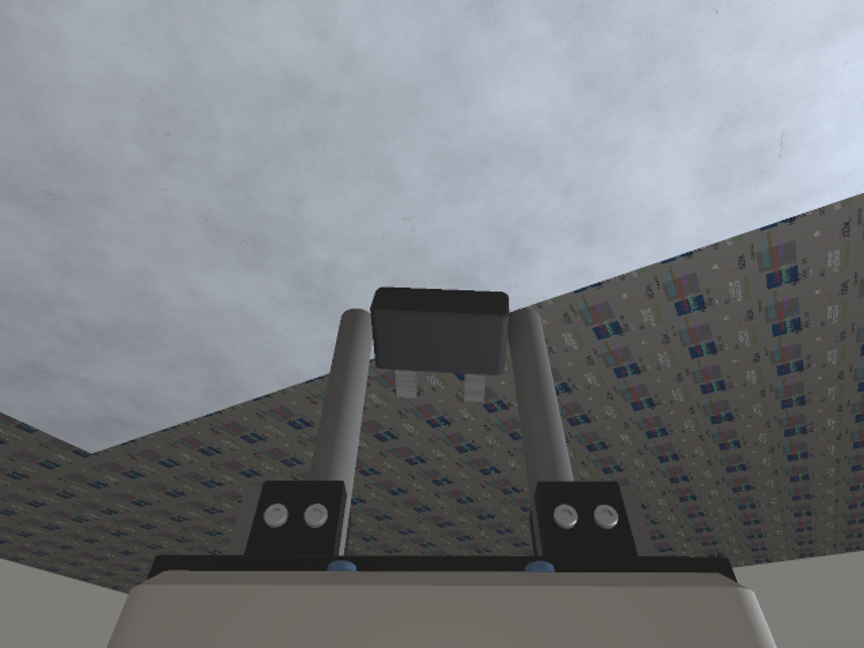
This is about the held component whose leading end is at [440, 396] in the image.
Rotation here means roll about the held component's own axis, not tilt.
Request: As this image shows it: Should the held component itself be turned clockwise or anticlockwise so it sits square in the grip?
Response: anticlockwise

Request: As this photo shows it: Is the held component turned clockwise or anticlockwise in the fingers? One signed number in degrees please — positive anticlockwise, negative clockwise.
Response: -5
